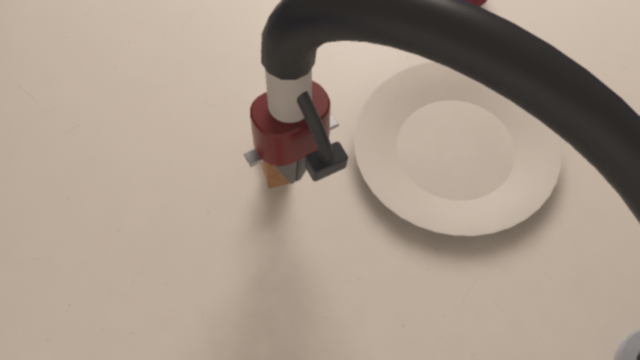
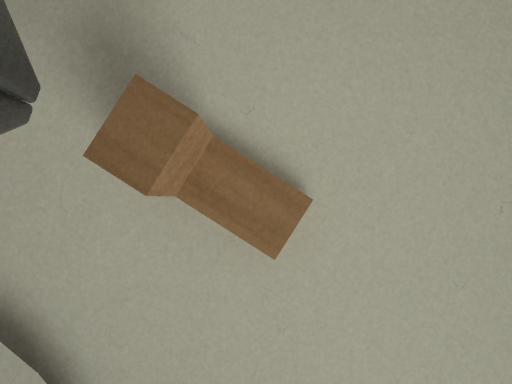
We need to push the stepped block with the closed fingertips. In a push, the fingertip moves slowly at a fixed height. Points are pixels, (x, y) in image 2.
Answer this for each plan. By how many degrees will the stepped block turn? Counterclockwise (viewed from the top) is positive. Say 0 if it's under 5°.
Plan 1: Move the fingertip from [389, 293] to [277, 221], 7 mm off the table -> 0
